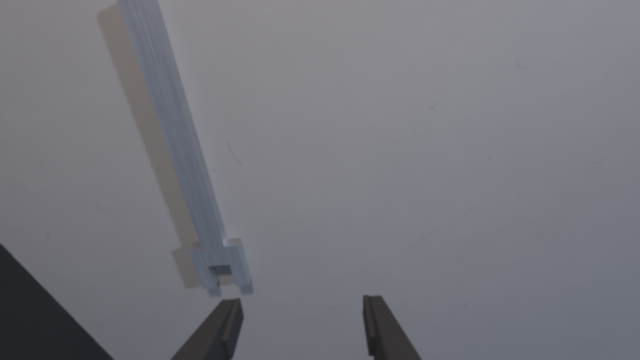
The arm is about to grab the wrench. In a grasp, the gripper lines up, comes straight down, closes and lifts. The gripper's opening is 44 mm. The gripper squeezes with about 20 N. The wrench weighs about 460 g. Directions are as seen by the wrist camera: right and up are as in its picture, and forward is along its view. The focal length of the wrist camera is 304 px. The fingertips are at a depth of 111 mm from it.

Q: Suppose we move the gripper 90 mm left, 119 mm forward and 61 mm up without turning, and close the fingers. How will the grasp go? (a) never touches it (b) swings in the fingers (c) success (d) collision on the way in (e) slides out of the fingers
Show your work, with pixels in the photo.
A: Open fingertips: (164, 160) and (221, 159)
Their height above the table: 7 mm
Way in: clear.
The fingers overlap it by 4 mm from their tips.
Width at the pads: 19 mm
Once gripped, the pads press on it head-on.
Weight: about 460 g
Center of mass: (195, 180), 18 mm horizontally from the middle of where it's gripped
The pads can hold that.
Answer: c

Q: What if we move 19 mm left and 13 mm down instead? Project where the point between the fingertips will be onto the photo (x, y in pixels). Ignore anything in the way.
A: (249, 341)

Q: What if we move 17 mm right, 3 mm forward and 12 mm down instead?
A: (349, 334)

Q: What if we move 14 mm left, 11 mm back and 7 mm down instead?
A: (258, 341)
